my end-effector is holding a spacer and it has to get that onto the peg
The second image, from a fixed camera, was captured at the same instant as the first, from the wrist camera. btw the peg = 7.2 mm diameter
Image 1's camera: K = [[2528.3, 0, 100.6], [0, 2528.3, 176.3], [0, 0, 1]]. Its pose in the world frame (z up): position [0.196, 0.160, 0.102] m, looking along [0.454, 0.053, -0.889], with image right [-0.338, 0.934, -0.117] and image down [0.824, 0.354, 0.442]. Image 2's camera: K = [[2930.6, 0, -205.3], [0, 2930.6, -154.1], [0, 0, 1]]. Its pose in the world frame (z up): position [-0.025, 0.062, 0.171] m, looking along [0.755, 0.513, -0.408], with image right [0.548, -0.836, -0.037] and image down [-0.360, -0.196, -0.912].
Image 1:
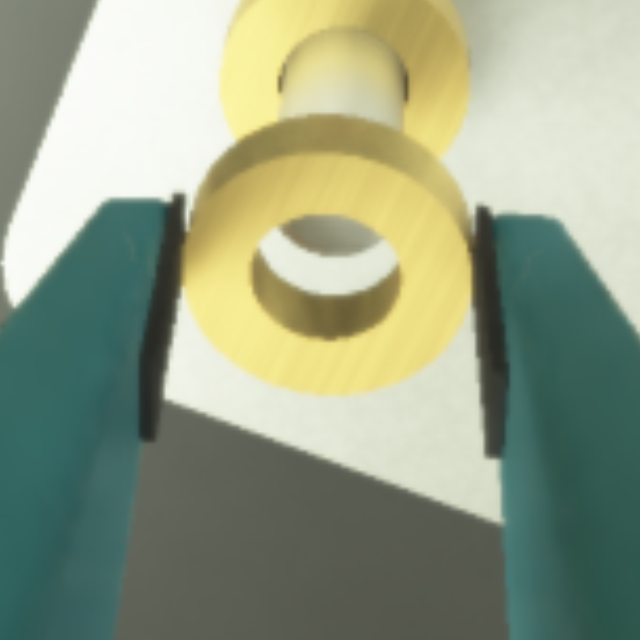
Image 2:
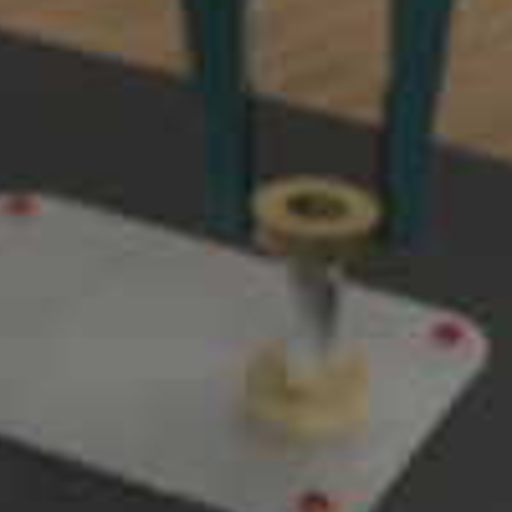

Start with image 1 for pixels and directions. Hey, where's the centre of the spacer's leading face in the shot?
(330, 233)
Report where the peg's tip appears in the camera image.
(334, 206)
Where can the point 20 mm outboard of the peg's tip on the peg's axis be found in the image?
(319, 401)
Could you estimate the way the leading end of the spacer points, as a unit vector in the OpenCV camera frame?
[0.14, -0.52, 0.85]
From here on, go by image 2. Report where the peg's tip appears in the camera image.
(312, 263)
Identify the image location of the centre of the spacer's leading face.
(313, 239)
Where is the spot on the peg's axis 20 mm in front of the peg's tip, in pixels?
(318, 116)
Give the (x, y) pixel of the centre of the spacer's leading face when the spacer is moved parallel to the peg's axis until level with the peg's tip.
(312, 263)
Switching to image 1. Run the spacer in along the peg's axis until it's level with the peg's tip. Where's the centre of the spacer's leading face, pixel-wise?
(332, 203)
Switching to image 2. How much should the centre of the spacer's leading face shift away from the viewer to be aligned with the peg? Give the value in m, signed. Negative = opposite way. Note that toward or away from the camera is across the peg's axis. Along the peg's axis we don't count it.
0.0001
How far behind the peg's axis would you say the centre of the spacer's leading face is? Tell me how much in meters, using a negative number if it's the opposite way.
-0.0001
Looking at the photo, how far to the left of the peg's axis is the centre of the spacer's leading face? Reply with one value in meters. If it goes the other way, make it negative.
-0.0001
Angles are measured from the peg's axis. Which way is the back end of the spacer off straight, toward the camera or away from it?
Away from the camera, by 5°.
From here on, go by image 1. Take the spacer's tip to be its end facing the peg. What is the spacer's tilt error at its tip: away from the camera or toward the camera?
The tip is off by 5° toward the camera.
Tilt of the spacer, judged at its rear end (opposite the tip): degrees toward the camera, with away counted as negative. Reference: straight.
-5°
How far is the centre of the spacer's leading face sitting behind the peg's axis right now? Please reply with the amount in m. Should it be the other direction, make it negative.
-0.0001
